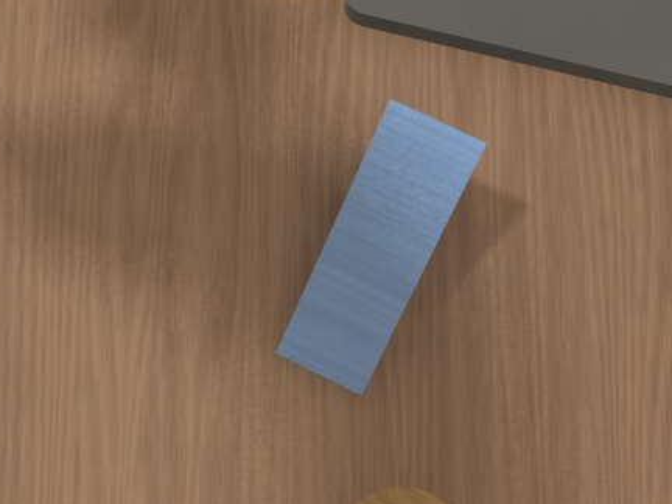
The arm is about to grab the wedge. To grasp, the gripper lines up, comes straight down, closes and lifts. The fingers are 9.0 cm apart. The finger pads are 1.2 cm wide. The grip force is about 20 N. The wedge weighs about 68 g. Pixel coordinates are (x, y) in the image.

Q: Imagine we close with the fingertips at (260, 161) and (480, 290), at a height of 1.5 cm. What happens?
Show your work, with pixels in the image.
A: Way in: clear.
The fingers overlap it by 2.1 cm from their tips.
Width at the pads: 3.4 cm
Once gripped, the pads press on it head-on.
Weight: about 68 g
Center of mass: (389, 229), 0.2 cm horizontally from the middle of where it's gripped
The pads can hold that.
Answer: It's held firmly, and lifts cleanly.
